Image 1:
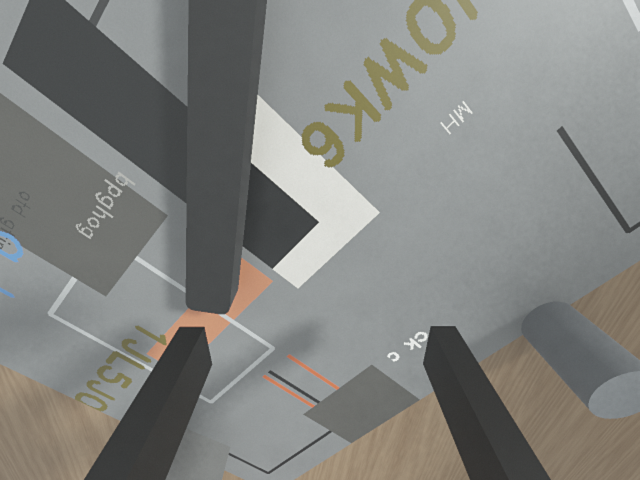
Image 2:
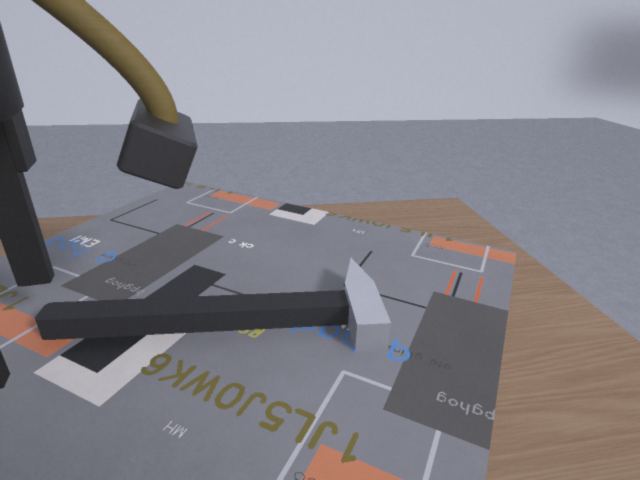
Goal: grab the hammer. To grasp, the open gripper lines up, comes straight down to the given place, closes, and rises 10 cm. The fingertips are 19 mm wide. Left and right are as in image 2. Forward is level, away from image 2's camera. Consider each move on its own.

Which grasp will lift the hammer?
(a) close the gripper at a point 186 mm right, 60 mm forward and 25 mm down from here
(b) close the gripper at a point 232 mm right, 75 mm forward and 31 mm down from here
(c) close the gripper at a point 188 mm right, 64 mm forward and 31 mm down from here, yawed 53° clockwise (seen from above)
(c)
